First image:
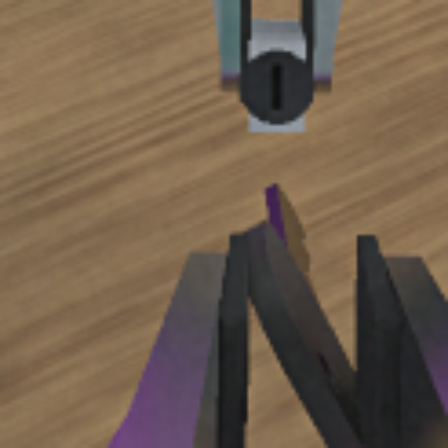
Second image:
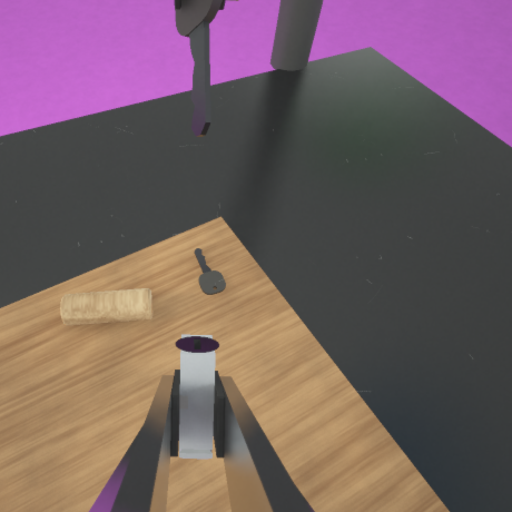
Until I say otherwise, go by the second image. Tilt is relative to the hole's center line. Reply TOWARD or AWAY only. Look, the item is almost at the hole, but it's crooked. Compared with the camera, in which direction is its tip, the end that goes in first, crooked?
TOWARD
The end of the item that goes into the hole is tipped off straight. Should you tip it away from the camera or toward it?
away
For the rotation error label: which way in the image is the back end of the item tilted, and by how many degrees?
Left, 2°
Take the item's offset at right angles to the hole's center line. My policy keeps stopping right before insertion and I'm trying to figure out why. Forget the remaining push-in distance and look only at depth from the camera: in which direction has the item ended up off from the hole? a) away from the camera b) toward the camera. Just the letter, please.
a
